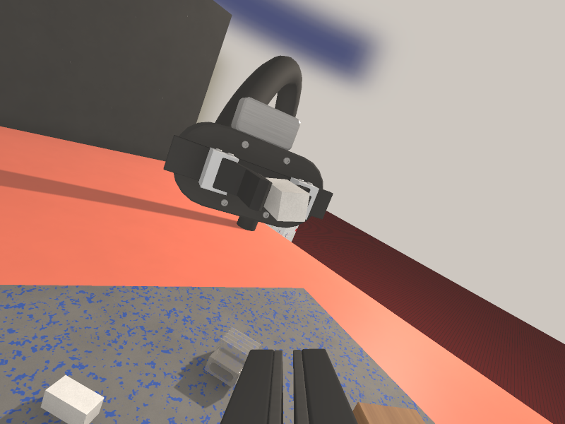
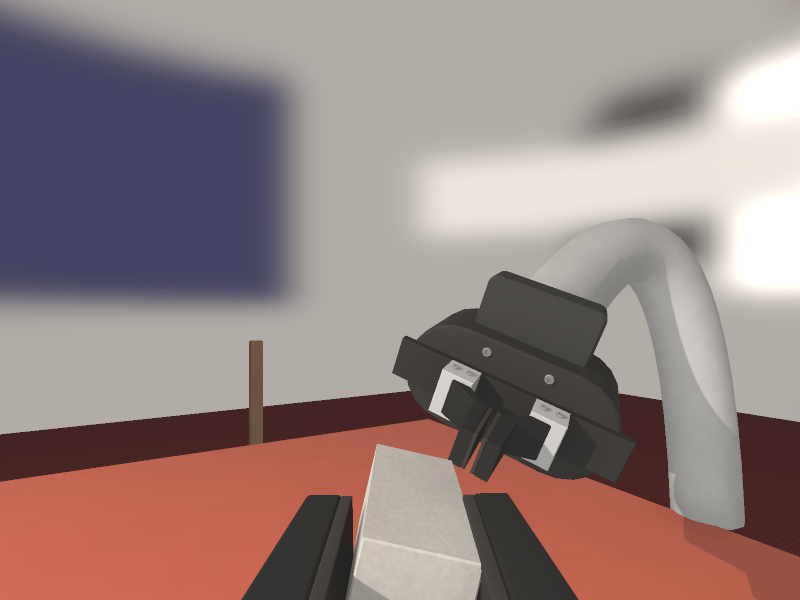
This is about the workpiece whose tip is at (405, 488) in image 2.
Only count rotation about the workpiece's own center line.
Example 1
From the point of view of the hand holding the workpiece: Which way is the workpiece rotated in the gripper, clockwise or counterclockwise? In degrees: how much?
Clockwise, 13.7°
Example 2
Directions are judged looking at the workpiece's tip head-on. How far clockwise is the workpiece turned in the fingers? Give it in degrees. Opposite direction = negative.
-13.7
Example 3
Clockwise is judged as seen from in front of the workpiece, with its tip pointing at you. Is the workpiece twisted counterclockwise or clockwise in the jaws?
Counterclockwise
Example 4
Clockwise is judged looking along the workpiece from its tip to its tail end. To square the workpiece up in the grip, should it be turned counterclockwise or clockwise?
Clockwise
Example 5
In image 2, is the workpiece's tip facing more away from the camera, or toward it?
Away
